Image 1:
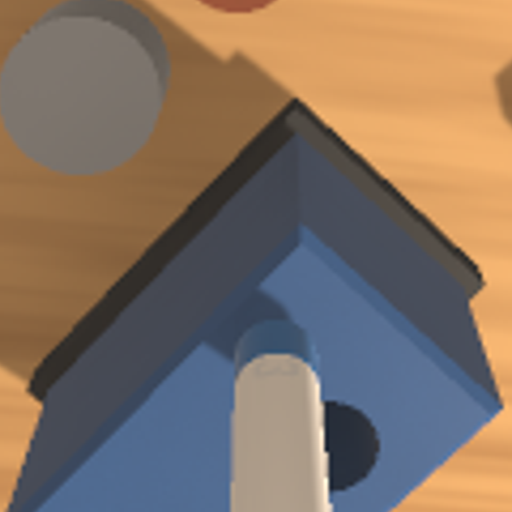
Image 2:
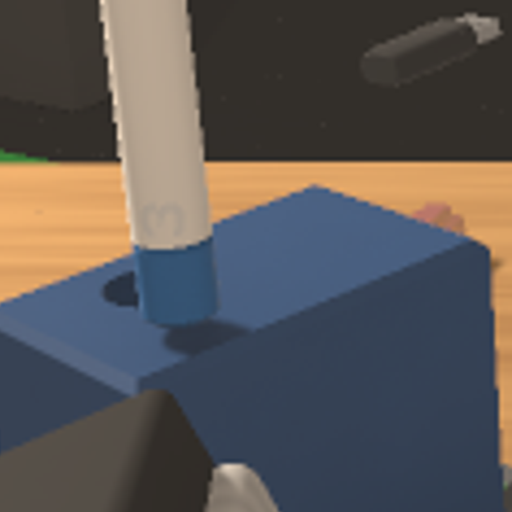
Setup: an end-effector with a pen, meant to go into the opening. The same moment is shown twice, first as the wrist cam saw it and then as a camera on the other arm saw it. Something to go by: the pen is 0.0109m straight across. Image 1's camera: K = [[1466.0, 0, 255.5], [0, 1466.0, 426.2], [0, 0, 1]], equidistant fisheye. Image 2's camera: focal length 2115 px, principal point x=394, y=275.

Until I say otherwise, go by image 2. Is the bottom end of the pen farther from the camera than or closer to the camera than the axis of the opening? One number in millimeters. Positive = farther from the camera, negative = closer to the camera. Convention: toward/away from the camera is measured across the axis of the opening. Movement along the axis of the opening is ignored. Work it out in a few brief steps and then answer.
Image 2: leading end at x=181, y=315, opening at x=151, y=287
Image 1: leading end at x=275, y=353, opening at x=328, y=447
Let g be the gap along the axis, d the offset away from image 2's camera, and s the offset to the right in image 2
s ≈ 3.7 mm
In image 2 it looks -4.4 mm out along the axis: 0.92 g + 0.38 d = -4.4
In image 1 it looks -13.1 mm out along the axis: 0.44 g + 0.89 d + 0.14 s = -13.1
Solving: g = 1.9 mm, d = -16.3 mm
Answer: -16.3
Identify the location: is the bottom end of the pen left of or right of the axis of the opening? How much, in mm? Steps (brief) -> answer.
Leading end at x=181, y=315, opening at x=151, y=287
Gap along the axis ≈ 2.1 mm
Pushed straight in, it lands at x=183, y=330
Its miss has a component of 26.9 px right
Scale that way ≈ 7.2 px/mm
Offset = 26.9 / 7.2 = 3.7 mm
Answer: Right, 3.7 mm
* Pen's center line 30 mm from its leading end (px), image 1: x=279, y=462
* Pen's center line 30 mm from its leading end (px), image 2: x=155, y=101
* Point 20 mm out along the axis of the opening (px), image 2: x=134, y=154
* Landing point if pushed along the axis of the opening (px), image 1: x=276, y=347
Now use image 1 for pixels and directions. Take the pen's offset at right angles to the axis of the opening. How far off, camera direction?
15.4 mm too close to the camera.
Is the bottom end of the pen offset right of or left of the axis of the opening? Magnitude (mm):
Left, 6.8 mm
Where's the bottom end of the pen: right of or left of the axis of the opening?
Left
